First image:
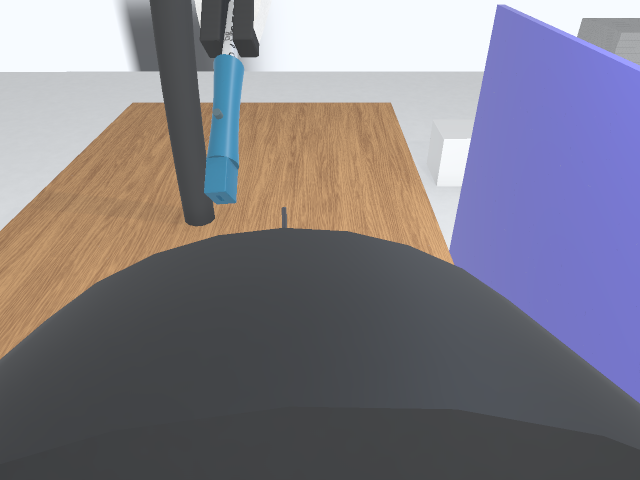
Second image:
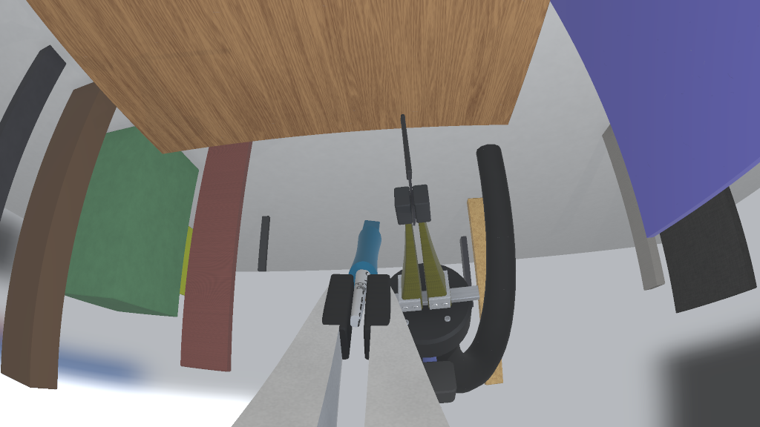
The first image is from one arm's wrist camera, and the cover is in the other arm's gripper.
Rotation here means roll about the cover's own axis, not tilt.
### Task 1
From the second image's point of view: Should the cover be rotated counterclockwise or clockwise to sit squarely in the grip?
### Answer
counterclockwise
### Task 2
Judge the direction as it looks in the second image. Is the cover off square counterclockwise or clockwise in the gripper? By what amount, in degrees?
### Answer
5.8 deg clockwise
